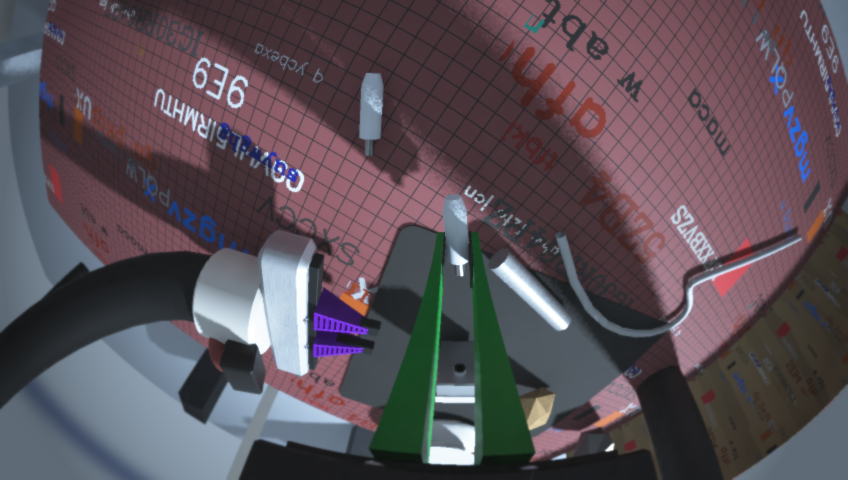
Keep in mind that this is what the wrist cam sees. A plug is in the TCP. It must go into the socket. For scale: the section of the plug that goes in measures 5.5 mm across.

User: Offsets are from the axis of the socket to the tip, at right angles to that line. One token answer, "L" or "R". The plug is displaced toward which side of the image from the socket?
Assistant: L

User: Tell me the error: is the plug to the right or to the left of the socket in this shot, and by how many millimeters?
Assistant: To the left, 1.7 millimeters

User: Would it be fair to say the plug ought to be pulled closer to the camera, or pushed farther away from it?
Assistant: pulled

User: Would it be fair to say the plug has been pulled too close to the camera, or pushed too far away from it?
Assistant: pushed

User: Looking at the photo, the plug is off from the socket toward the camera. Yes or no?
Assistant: No

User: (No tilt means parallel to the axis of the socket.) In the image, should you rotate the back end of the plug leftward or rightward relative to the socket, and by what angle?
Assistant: Rightward, 4°

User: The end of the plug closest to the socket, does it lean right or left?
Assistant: It leans right.

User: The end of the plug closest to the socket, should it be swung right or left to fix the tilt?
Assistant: It should be swung left.
